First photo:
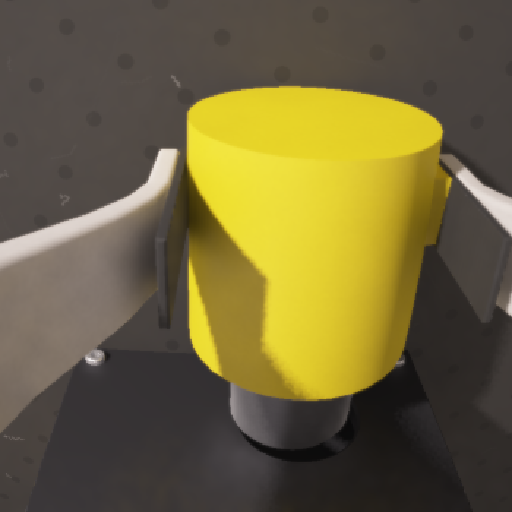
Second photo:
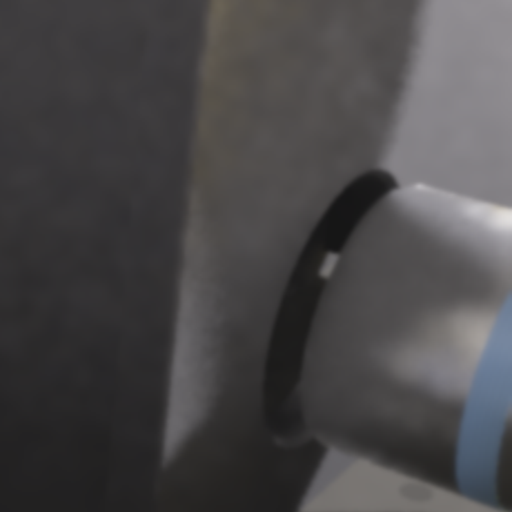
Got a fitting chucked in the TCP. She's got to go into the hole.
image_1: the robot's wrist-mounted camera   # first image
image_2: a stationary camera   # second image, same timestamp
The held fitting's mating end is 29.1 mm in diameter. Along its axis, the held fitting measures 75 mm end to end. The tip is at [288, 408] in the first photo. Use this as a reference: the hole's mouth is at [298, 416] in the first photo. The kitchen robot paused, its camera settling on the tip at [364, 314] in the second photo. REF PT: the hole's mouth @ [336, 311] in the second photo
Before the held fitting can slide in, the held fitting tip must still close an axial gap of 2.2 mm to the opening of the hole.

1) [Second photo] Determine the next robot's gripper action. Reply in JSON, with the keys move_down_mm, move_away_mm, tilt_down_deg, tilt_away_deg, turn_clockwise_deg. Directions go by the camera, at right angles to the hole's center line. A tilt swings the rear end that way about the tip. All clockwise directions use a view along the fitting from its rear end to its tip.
{"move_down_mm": 0.5, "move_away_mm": -2.6, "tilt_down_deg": 0, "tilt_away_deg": 0, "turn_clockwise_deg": 0}
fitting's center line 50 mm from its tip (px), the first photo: [306, 233]
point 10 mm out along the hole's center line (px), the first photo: [302, 388]
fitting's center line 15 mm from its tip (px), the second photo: [501, 358]
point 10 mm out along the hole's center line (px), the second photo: [425, 339]
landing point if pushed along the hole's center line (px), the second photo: [346, 309]
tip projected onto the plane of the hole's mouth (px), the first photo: [288, 414]
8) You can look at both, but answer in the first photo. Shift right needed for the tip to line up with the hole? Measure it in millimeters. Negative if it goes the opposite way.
+2.7
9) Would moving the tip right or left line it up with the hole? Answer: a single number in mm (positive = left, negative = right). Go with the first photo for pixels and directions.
-2.7
